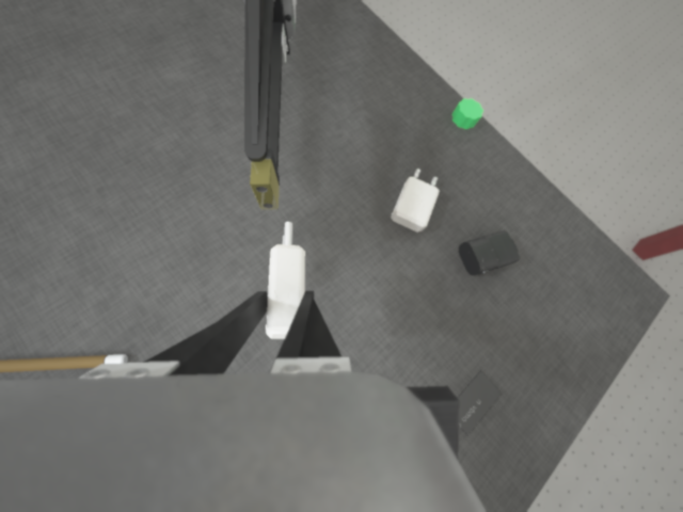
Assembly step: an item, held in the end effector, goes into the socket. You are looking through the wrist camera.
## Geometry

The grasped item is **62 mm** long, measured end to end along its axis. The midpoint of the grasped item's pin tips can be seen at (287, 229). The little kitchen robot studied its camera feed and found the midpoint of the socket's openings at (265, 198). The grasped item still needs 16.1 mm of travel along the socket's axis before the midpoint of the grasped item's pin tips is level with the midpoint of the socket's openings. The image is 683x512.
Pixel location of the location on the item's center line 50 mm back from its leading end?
(284, 313)
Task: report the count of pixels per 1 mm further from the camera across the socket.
0.8
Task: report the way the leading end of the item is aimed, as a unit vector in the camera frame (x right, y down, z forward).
[-0.02, -0.94, 0.33]
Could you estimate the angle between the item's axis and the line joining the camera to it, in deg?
66 degrees
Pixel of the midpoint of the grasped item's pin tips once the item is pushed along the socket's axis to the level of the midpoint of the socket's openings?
(288, 205)
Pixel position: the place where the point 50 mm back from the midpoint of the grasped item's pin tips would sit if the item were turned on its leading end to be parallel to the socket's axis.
(284, 313)
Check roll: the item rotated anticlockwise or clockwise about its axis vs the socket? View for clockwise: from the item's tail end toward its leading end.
clockwise
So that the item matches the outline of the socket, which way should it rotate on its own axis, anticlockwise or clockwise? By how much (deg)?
anticlockwise, 12 degrees
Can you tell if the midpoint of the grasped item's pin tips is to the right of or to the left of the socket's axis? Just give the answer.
right
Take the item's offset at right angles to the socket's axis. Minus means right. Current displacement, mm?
-13.8 mm
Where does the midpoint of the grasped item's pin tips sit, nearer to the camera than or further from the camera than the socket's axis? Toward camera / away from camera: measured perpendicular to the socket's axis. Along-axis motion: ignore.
further
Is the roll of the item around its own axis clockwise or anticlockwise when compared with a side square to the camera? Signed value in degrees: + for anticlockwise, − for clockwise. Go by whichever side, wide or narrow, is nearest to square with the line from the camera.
-3
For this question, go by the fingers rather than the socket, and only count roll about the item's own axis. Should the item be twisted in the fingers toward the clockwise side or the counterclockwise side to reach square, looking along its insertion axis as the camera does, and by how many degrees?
the counterclockwise side, 12 degrees
